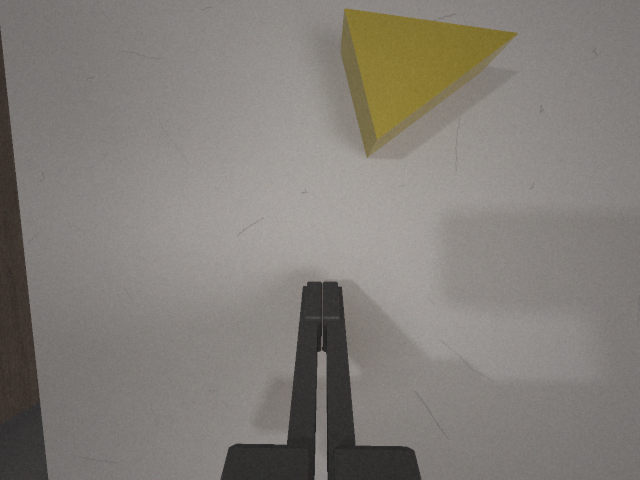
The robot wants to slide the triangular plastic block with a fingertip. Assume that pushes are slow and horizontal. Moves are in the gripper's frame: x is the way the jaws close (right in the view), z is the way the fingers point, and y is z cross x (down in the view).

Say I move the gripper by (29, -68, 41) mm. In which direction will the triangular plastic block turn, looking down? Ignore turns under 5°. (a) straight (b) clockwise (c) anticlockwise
b
